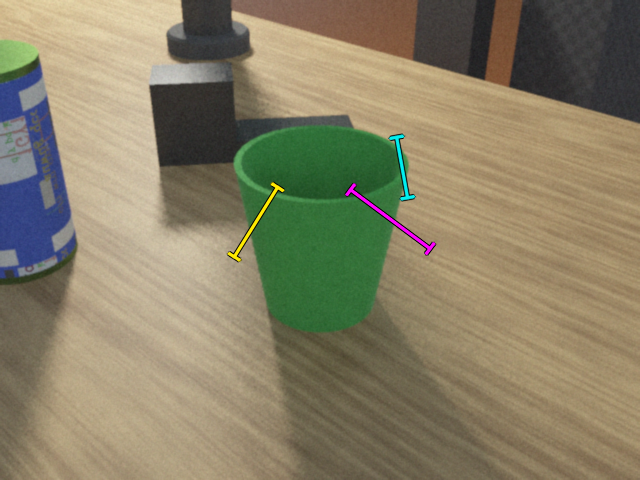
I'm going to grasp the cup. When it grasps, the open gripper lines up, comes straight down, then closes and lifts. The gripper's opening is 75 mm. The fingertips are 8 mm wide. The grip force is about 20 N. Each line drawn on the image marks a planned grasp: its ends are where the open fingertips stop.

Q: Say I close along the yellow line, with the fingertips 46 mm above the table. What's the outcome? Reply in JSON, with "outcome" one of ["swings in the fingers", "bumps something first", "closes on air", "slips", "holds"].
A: {"outcome": "slips"}
